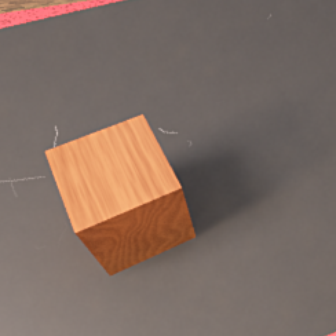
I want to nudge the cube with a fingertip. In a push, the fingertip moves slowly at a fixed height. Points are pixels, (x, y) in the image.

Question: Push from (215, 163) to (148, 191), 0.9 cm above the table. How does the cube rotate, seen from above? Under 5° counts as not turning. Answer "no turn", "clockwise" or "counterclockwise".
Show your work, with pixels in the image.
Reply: In the image, it goes mostly left.
The center of mass is at (126, 197). Projected to the push's height, it's at (133, 212).
The push's line passes above the center of mass.
Pushing left, above the center of mass, turns it counterclockwise.
Answer: counterclockwise
